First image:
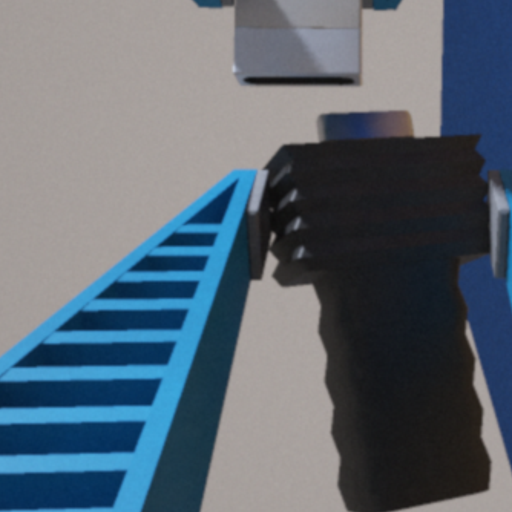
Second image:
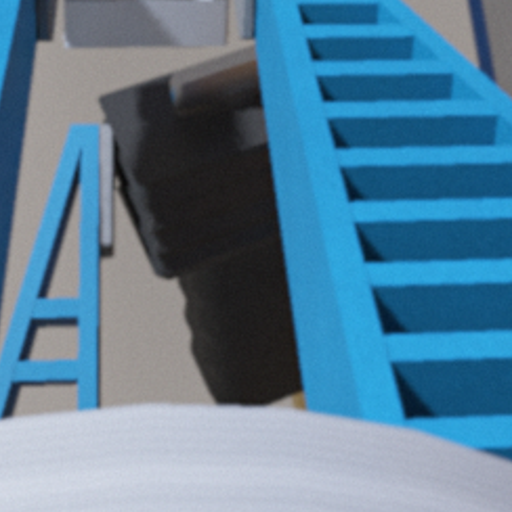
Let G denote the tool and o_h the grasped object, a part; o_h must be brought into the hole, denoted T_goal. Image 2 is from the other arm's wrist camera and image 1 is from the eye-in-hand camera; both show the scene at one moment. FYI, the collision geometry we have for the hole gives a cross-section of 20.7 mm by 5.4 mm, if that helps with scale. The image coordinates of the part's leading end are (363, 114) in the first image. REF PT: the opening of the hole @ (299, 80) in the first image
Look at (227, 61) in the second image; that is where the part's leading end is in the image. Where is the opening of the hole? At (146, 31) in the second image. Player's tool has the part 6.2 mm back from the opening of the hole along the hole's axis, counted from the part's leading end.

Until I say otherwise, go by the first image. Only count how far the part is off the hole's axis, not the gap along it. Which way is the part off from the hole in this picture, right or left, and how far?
Right, 12.0 mm
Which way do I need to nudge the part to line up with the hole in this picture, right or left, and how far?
Left, 12.0 mm
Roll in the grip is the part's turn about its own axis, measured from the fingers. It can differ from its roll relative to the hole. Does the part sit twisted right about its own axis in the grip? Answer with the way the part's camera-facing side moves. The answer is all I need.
Yes
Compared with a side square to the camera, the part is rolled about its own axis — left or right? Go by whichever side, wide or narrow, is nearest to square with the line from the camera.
Right
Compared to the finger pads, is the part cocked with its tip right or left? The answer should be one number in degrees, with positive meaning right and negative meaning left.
-8
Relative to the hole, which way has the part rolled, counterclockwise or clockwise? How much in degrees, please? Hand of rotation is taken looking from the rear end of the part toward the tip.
Clockwise, 18°
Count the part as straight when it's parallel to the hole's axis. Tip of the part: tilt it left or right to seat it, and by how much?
Right by 8°
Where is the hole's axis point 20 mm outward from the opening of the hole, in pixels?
(298, 186)
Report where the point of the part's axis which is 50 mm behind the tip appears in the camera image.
(401, 383)
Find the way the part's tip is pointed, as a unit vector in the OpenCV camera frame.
[-0.15, -0.97, 0.17]
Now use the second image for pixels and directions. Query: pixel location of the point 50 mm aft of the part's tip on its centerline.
(258, 286)
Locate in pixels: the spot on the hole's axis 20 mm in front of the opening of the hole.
(147, 133)
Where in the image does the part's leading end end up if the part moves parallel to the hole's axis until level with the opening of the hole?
(228, 28)
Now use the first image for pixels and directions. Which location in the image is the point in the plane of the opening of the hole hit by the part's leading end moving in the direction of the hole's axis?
(363, 82)
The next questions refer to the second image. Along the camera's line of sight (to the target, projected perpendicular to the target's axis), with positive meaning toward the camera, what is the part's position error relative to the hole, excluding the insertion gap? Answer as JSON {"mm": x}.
{"mm": -0.9}
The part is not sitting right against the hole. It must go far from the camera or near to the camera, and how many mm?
Near to the camera, by 0.9 mm.
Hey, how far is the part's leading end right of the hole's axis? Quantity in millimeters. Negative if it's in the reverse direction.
11.9
